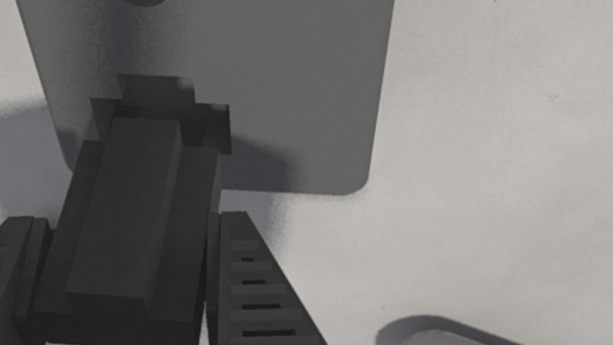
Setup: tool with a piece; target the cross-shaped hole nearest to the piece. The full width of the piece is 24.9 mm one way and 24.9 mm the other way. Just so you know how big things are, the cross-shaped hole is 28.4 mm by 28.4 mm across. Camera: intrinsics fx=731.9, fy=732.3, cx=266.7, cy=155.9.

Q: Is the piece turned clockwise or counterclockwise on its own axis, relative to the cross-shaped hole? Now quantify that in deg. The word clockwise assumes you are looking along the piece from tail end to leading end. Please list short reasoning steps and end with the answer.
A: Across its leading end, its midline runs from (89, 159) to (220, 167)
Matched to the cross-shaped hole, that would run from (89, 160) to (220, 167)
So it's rolled about 1° clockwise
Answer: Clockwise, 1°

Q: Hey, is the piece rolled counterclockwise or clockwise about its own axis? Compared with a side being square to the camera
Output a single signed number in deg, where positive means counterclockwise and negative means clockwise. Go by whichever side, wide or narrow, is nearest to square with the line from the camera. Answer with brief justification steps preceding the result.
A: Across its leading end, its midline runs from (89, 159) to (220, 167)
Square to the camera, that would run from (88, 149) to (219, 177)
So it's rolled about 14° counterclockwise
Answer: 14

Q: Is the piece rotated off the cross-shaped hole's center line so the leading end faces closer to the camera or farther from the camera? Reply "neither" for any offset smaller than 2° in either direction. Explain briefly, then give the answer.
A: Leading end at (154, 163)
30 mm back along its center line: (122, 308)
If it were straight, that would be at (121, 302)
The difference has a component of 5.6 px farther from the camera
At about 3.18 px/mm, that's 5.6 / 3.18 = 1.8 mm
Its tail end leans asin(1.8 / 30) = 3° that way, so its leading end points closer to the camera
Answer: Closer

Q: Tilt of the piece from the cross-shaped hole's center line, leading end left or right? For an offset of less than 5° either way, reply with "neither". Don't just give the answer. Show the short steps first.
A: Leading end at (154, 163)
30 mm back along its center line: (122, 308)
If it were straight, that would be at (121, 302)
The difference has a component of 2.7 px right
At about 6.3 px/mm, that's 2.7 / 6.3 = 0.4 mm
Its tail end leans asin(0.4 / 30) = 1° that way, so its leading end points left
Answer: neither

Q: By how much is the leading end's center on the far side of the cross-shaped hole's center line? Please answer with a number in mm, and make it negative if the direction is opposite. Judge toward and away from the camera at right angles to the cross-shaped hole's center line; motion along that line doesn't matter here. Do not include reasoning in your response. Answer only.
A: -6.1

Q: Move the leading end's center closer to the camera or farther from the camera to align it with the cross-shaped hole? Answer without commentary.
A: Farther

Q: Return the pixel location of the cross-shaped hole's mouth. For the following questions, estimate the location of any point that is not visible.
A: (162, 127)

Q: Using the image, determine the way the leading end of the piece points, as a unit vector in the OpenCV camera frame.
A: [0.08, -0.77, 0.63]

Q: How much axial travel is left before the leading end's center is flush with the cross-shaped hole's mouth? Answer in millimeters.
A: 15.4 mm

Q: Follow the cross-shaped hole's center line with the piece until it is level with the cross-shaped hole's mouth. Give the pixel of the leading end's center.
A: (168, 107)

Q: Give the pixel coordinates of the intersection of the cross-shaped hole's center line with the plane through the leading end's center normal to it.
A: (149, 183)
